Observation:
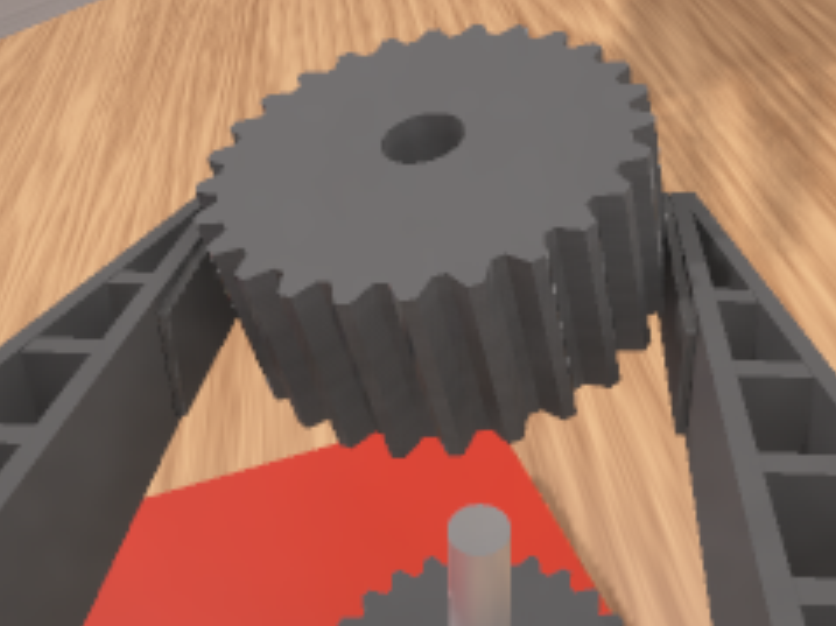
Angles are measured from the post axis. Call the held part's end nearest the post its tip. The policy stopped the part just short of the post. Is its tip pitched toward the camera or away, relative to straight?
Its tip is pitched away from the camera.

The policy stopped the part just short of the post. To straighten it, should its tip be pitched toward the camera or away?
Its tip should be pitched toward the camera.

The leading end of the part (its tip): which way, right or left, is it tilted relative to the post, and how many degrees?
Right, 10°

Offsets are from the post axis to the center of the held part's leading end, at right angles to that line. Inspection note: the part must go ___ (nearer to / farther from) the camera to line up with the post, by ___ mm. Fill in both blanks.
Nearer to, 3 mm

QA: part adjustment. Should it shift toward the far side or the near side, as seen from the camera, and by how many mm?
Near side, 3 mm

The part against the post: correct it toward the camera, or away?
toward the camera

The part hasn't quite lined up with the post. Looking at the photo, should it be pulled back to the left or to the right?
It should be pulled back to the right.
